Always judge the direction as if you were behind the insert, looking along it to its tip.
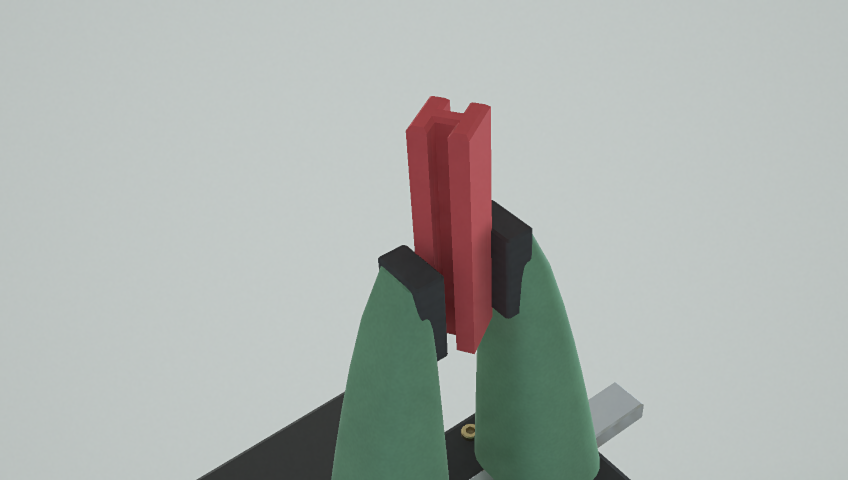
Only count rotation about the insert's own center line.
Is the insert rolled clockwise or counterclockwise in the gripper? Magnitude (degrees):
Clockwise, 32°
